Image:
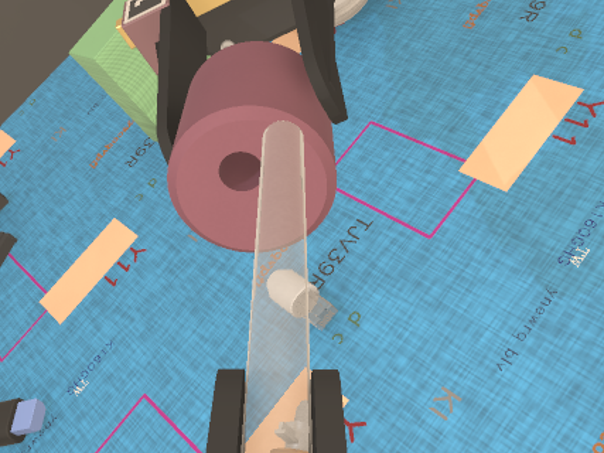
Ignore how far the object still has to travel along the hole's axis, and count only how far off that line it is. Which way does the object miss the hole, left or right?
right

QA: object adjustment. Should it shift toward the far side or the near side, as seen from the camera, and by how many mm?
Far side, 14.0 mm
